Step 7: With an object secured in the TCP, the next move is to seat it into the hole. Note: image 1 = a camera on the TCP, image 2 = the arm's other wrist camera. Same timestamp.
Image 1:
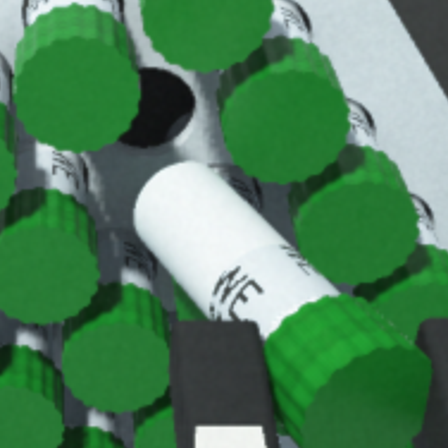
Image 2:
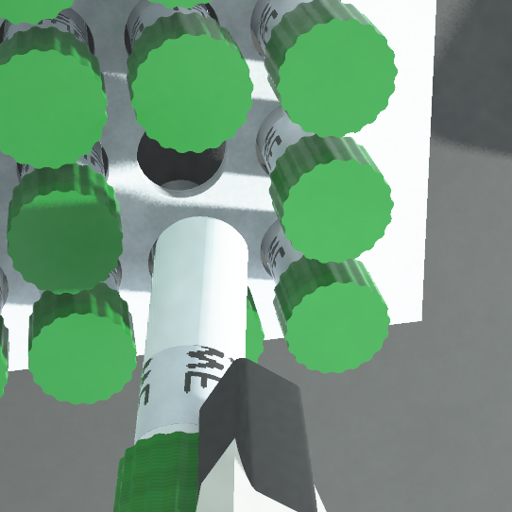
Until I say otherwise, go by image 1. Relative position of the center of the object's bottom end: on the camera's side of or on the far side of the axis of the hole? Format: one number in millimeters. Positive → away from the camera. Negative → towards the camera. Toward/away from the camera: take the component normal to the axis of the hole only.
-0.6
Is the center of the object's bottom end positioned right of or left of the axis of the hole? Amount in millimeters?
Right, 2.1 mm
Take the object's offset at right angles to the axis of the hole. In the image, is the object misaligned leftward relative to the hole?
No
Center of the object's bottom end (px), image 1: (176, 203)
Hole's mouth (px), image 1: (147, 113)
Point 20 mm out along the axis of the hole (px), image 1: (156, 181)
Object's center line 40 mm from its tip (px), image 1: (336, 375)
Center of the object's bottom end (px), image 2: (202, 247)
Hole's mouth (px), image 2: (182, 155)
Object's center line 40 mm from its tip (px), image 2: (185, 498)
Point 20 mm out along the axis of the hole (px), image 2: (197, 209)
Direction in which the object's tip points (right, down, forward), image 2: [0.05, -0.76, 0.65]
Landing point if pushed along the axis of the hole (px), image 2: (181, 169)
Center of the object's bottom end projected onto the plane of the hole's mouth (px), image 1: (161, 107)
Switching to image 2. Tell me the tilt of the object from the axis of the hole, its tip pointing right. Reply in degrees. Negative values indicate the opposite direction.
13
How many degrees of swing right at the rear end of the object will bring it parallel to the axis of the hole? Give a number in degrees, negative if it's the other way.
13
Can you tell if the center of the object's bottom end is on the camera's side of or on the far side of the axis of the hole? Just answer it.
Far side
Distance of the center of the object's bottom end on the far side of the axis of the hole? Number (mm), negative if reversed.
2.1
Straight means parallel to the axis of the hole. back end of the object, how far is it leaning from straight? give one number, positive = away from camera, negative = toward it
+16°
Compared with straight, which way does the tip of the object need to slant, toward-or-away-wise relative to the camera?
Away from the camera
